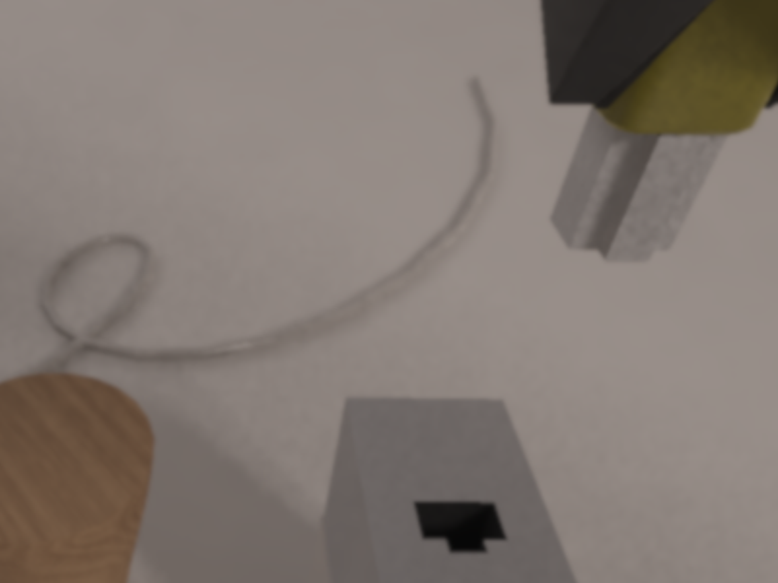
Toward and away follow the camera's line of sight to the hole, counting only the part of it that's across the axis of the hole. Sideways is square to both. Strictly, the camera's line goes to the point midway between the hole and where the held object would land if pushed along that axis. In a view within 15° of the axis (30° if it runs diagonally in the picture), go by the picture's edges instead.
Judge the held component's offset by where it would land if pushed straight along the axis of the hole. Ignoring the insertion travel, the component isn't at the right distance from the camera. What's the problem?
It's too far from the camera.
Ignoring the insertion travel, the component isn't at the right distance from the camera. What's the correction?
Bring it closer to the camera.
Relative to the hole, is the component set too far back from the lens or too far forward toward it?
Too far back from the lens, 14.8 mm.
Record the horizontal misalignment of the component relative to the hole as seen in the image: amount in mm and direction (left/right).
3.6 mm right
